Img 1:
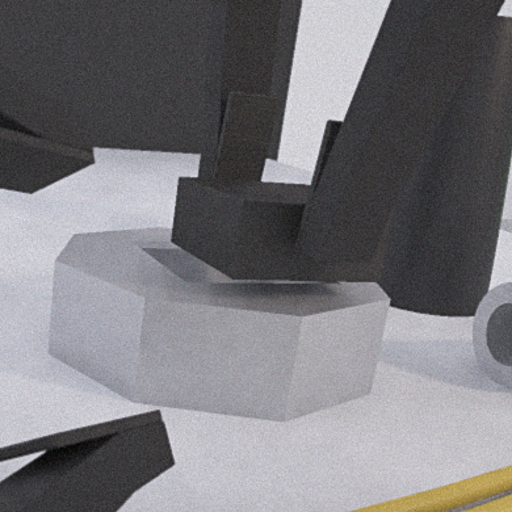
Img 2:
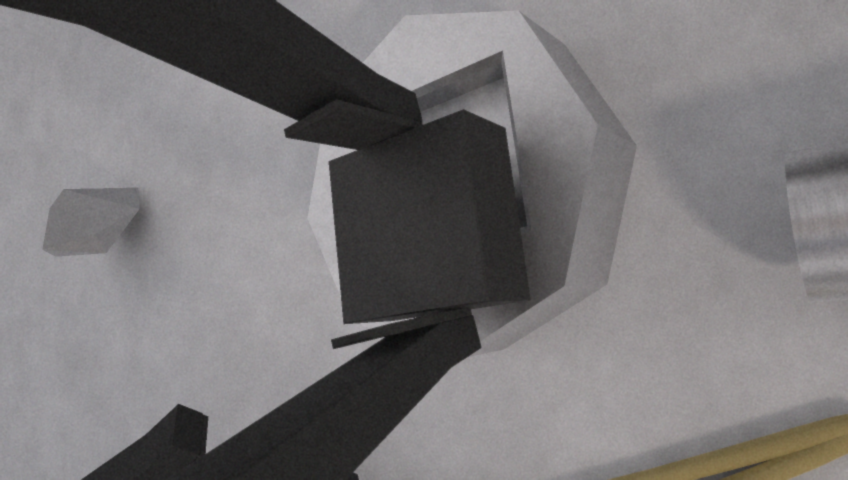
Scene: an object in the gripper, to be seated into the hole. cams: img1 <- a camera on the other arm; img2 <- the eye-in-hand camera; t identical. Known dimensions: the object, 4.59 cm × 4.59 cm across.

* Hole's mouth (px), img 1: (229, 261)
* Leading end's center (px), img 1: (268, 261)
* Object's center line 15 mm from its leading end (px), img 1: (276, 212)
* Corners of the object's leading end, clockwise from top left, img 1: (170, 242), (297, 247), (379, 283), (231, 279)
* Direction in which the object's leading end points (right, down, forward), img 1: [-0.09, 0.95, 0.28]
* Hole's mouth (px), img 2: (440, 164)
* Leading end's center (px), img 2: (446, 230)
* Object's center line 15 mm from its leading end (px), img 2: (413, 225)
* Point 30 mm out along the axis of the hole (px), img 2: (372, 147)
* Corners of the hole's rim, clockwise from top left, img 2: (372, 114), (497, 59), (523, 225), (390, 257)
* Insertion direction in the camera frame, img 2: [0.61, 0.05, 0.79]
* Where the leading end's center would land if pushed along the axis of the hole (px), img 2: (457, 231)
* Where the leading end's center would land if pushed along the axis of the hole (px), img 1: (265, 278)
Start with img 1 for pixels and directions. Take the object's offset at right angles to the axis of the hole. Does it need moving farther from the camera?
Yes.
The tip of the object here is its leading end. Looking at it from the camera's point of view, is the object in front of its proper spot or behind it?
front
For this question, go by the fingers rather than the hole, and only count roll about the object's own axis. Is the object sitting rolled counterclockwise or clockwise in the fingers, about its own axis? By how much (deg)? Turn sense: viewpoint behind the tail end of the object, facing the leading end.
5.3 degrees clockwise
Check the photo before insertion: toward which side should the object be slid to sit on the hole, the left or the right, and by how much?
The left, 12 mm
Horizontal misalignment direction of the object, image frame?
right
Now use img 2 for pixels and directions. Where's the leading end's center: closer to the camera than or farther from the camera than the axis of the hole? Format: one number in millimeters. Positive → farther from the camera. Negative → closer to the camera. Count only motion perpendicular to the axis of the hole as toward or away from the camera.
-10
